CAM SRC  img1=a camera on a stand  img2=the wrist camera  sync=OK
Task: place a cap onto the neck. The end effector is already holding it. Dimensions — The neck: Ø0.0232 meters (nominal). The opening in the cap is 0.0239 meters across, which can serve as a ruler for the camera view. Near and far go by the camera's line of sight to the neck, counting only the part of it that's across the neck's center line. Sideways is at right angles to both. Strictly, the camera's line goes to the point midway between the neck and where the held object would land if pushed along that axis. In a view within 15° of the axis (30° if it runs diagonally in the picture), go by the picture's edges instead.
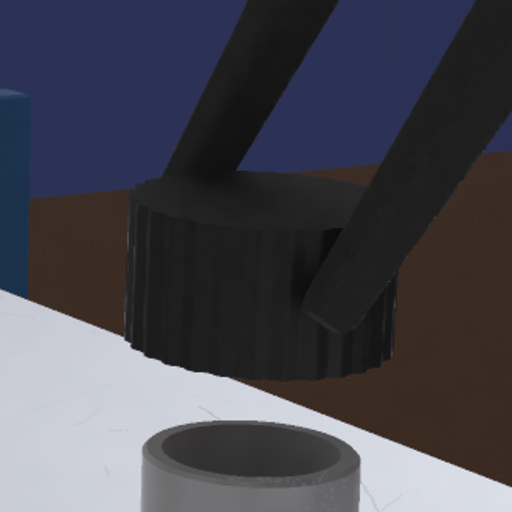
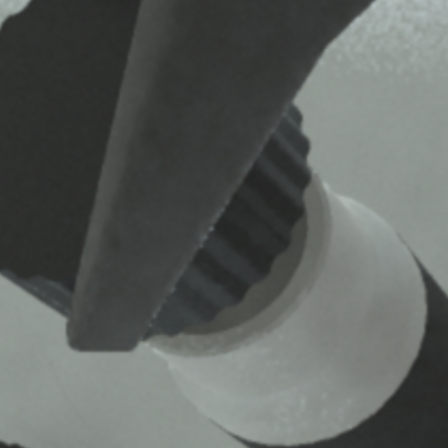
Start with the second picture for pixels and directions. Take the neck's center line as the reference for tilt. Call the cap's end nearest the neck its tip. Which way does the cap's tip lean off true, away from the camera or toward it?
Away
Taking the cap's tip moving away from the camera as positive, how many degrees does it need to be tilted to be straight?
-2°
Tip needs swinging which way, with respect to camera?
Toward the camera.
